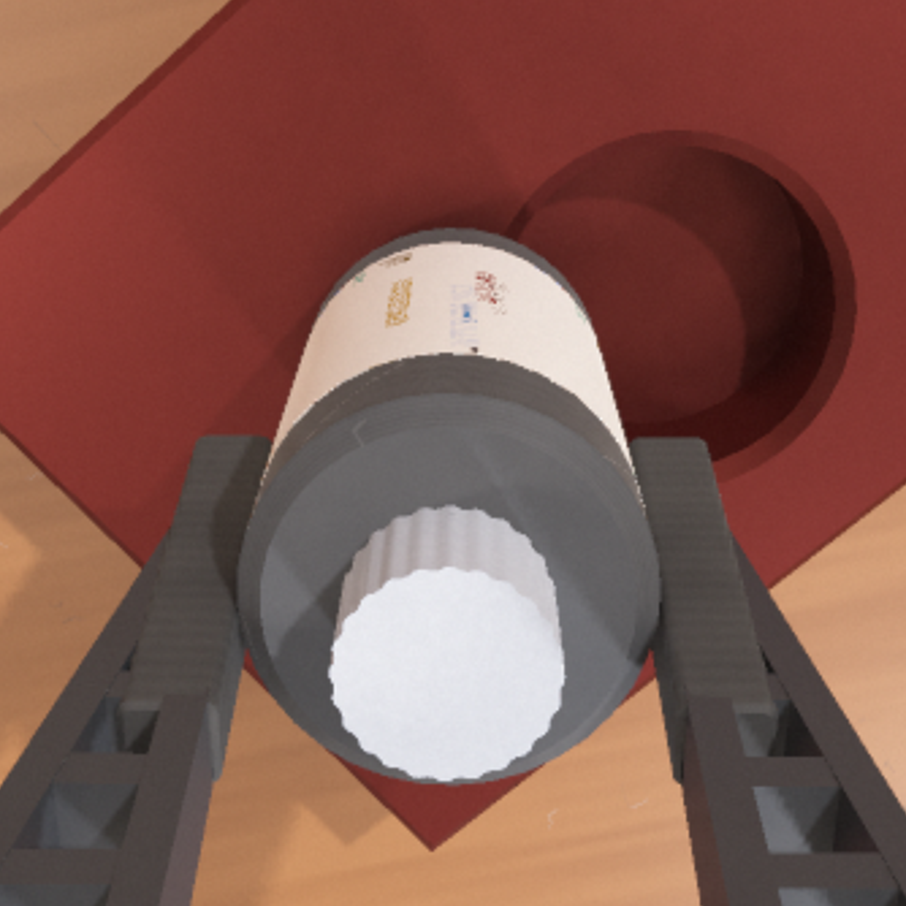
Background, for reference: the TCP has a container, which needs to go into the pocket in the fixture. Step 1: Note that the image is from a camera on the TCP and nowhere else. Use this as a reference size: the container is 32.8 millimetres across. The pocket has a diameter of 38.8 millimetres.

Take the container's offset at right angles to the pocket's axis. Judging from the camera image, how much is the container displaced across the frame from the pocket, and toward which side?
25.2 mm toward the left
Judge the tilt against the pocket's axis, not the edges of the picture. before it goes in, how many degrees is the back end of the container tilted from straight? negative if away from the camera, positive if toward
+2°
